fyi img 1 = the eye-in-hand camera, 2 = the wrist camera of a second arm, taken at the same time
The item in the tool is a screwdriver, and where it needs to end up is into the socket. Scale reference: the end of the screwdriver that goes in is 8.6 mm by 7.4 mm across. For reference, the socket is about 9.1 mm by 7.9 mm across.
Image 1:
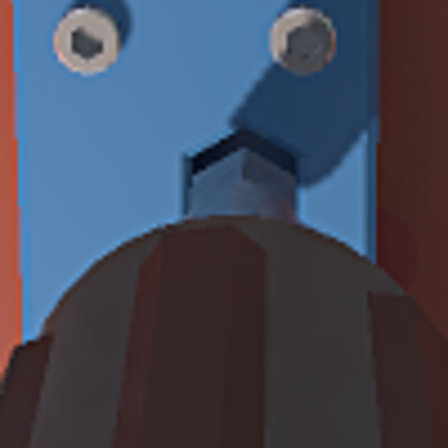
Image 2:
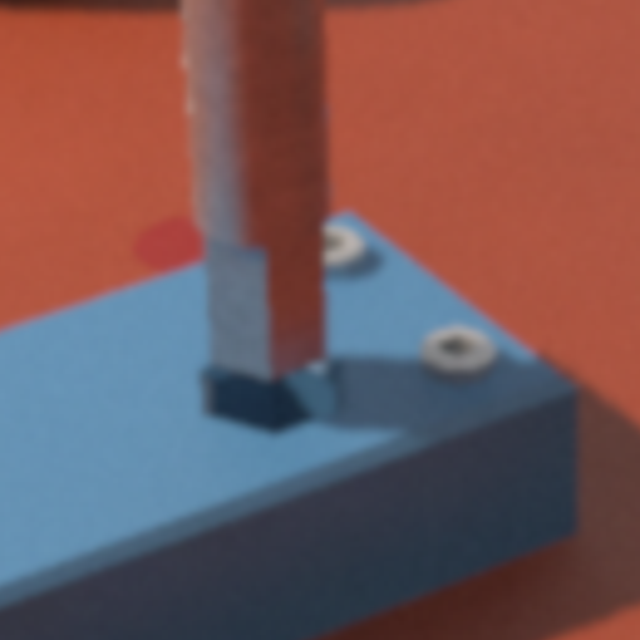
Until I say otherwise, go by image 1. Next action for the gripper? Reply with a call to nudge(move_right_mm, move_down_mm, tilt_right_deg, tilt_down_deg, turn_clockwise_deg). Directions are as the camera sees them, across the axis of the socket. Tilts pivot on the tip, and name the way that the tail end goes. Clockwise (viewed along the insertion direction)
nudge(0.0, -0.2, 0, 0, 0)
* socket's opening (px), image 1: [244, 189]
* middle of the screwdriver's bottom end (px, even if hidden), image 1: [244, 203]
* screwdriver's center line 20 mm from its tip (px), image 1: [240, 283]
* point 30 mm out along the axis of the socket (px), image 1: [240, 310]
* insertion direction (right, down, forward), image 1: [0.00, -0.38, 0.92]
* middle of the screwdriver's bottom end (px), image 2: [268, 349]
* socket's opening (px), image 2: [273, 388]
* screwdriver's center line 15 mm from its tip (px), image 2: [259, 142]
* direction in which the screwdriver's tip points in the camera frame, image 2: [0.06, 0.88, 0.48]
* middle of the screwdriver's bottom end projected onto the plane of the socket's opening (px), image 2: [270, 389]
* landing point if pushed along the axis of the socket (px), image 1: [244, 192]
